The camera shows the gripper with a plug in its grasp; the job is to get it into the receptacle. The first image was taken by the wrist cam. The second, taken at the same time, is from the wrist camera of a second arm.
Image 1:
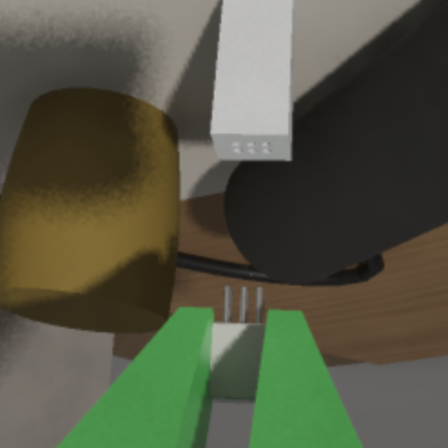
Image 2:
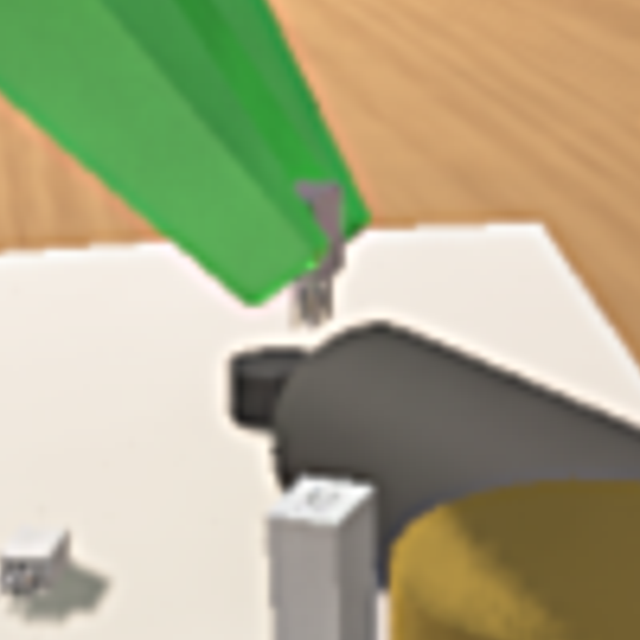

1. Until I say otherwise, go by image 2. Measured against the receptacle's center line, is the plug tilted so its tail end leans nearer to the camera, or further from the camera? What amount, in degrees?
0°
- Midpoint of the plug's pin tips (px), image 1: [244, 289]
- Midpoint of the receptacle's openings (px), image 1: [251, 147]
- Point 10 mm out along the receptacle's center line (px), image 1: [249, 201]
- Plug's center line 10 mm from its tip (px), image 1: [242, 349]
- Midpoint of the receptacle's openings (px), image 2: [319, 500]
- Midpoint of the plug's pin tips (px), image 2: [312, 323]
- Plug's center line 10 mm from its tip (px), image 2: [309, 250]
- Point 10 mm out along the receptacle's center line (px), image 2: [316, 432]
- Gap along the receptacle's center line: 25.5 mm
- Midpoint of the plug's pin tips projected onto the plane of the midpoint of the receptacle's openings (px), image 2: [319, 500]
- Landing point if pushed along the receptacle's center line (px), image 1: [251, 147]
